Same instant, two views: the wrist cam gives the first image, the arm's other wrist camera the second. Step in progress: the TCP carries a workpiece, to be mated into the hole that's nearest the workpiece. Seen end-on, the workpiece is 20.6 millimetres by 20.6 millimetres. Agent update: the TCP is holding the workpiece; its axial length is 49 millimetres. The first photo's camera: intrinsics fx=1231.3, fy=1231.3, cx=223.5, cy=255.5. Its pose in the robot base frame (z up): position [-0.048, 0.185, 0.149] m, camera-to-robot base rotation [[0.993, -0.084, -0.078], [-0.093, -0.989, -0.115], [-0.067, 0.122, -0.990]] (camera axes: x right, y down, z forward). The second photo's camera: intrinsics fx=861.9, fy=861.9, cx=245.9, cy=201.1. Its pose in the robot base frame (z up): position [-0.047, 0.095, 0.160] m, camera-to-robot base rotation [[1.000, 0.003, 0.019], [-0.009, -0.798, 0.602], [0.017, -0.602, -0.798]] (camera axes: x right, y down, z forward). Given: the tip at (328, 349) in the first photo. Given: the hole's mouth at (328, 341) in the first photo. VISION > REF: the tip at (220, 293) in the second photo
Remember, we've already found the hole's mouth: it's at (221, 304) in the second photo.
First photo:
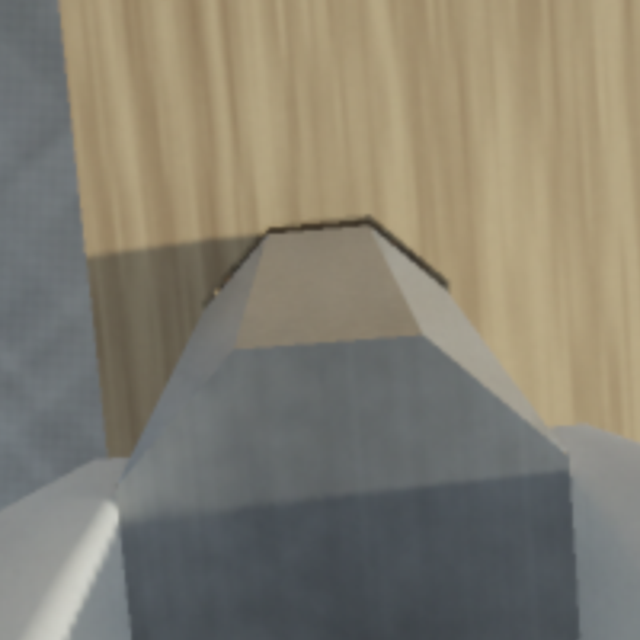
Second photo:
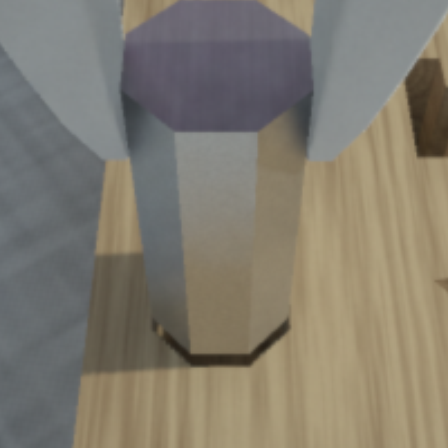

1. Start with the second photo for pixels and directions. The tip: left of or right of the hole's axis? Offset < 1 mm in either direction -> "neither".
neither
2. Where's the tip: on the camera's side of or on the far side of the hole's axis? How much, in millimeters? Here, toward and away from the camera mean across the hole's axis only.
0.1 mm to the camera's side
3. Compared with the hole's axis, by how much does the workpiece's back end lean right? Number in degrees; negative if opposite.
0
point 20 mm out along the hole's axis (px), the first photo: (333, 394)
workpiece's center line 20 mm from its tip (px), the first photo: (333, 406)
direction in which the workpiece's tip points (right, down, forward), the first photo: [0.07, -0.12, 0.99]
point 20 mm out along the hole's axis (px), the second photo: (220, 231)
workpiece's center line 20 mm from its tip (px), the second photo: (219, 217)
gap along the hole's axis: 3.4 mm
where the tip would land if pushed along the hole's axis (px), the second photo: (220, 304)
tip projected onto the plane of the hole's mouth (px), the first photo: (327, 342)
